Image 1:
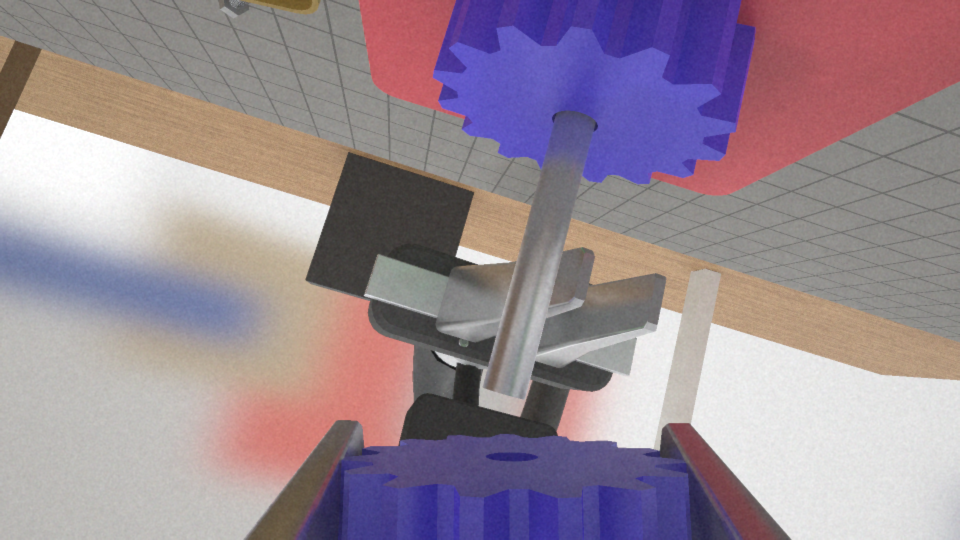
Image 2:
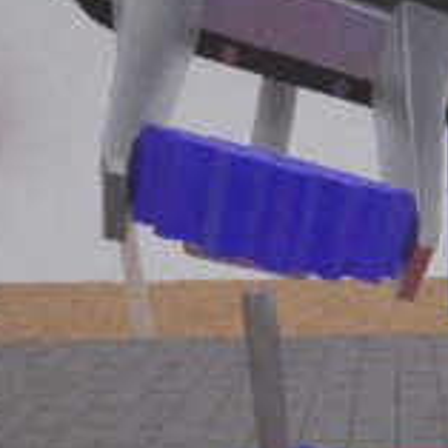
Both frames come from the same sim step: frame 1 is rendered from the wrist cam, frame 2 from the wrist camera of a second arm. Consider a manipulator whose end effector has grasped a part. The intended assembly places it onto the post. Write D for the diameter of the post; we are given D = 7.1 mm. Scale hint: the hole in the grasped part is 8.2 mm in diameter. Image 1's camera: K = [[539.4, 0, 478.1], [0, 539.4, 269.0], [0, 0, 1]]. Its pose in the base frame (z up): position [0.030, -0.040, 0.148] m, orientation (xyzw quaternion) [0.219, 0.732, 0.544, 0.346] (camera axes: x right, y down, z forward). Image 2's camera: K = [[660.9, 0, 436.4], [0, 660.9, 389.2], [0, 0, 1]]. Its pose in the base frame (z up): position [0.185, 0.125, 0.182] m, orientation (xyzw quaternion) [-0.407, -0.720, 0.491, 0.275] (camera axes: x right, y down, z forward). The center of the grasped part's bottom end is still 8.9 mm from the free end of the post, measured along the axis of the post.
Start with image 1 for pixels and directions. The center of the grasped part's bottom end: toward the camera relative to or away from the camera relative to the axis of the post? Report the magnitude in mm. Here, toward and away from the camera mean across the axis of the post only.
Hard to tell from this view: probably between 8.0 mm toward and 3.0 mm away. I'd look again from closer, or from another side.
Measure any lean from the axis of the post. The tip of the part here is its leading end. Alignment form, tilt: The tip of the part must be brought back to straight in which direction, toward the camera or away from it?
The tip must be brought back 2° away from the camera.
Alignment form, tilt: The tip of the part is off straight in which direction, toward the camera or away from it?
The tip is off straight by 2° toward the camera.
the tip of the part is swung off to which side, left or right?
left
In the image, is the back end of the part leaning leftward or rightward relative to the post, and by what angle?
Rightward, 15°
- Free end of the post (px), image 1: (503, 393)
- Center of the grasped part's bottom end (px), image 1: (511, 456)
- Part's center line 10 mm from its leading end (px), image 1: (512, 525)
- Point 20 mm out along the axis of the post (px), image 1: (469, 521)
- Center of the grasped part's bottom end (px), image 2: (271, 244)
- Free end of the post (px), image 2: (257, 289)
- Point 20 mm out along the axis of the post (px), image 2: (246, 187)
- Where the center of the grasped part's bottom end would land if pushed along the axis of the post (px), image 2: (275, 288)
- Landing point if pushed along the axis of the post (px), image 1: (526, 400)
